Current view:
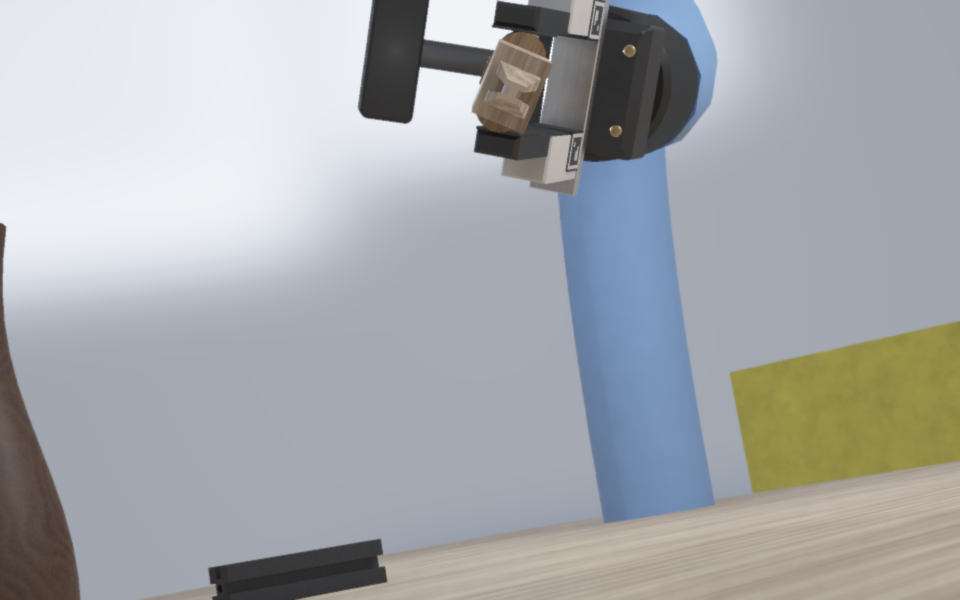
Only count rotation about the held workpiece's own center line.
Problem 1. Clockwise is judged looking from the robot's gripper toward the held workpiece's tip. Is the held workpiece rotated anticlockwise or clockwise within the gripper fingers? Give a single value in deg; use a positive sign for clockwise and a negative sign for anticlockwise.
-14.0
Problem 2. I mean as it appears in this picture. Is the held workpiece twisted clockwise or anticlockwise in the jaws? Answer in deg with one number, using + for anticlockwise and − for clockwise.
-14.0
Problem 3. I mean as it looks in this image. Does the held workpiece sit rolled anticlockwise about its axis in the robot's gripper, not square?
no
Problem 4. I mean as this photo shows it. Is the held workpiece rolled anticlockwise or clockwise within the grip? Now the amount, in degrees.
clockwise, 14.0 degrees
